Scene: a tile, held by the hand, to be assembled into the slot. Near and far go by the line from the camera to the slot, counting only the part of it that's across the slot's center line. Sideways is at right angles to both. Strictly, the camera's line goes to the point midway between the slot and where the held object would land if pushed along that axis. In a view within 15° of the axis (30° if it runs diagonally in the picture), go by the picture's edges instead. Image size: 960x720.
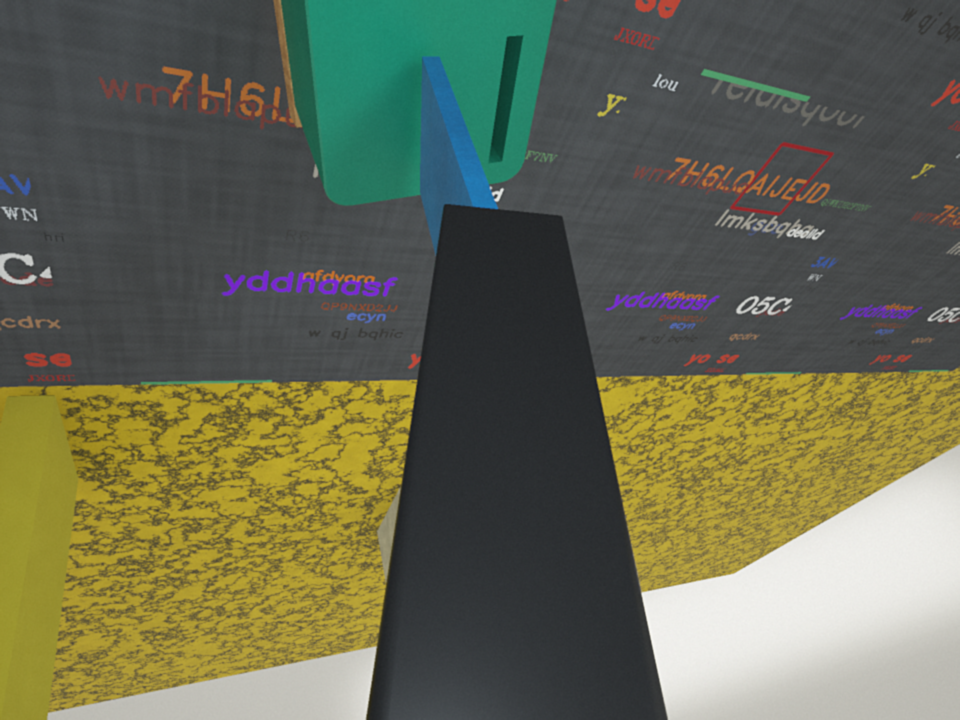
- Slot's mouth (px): (504, 104)
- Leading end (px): (428, 129)
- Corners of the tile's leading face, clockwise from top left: (422, 56), (439, 56), (434, 190), (419, 191)
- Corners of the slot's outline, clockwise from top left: (506, 36), (523, 35), (502, 161), (488, 163)
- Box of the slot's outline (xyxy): [488, 35, 523, 163]
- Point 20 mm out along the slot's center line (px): (536, 150)
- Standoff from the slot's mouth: 4.2 mm
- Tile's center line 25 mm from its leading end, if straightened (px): (464, 194)
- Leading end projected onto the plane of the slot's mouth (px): (423, 119)
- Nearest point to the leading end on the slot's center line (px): (510, 113)

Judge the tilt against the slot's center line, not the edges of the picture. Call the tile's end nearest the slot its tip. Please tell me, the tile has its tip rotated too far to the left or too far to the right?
Too far to the right.

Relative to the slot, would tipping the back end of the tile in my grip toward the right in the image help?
Yes

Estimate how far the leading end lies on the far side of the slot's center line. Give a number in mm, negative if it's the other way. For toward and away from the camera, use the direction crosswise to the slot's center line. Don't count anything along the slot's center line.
-10.6

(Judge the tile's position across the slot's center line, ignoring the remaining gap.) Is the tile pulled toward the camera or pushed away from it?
pulled

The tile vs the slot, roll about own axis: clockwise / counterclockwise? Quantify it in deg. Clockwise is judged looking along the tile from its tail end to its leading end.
0°

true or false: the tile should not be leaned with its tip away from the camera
true

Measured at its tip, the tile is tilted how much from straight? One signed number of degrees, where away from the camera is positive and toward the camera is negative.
+10°
